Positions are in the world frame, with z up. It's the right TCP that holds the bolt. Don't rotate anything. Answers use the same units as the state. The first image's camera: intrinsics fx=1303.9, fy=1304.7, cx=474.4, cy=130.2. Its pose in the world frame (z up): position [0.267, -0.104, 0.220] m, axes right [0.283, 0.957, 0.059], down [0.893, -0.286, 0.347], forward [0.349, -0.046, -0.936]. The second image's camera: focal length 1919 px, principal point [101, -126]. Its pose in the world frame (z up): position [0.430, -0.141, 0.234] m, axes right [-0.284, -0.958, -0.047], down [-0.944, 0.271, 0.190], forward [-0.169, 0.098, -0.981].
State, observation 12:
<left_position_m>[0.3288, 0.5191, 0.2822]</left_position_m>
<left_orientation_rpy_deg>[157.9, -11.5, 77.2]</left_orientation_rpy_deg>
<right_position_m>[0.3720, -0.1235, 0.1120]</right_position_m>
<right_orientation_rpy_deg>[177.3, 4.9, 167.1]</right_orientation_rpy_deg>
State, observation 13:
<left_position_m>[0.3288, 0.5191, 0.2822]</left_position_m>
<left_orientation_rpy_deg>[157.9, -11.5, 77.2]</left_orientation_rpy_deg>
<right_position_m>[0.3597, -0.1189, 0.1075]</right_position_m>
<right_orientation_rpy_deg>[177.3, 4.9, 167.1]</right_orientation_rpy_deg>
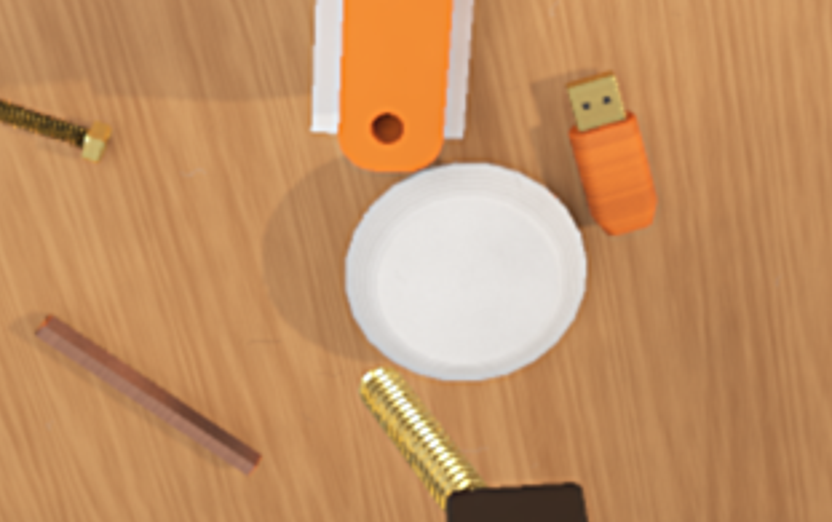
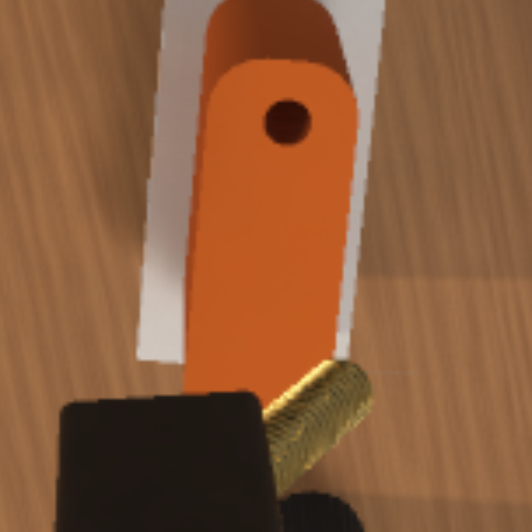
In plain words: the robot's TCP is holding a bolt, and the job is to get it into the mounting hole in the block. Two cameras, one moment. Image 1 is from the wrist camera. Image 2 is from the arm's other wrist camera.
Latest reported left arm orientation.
[157.9, -11.5, 77.2]
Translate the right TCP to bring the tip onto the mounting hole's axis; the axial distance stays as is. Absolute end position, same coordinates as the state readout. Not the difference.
[0.3566, -0.1172, 0.1075]
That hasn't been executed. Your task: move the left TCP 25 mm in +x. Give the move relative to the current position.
[0.0250, 0.0000, 0.0000]
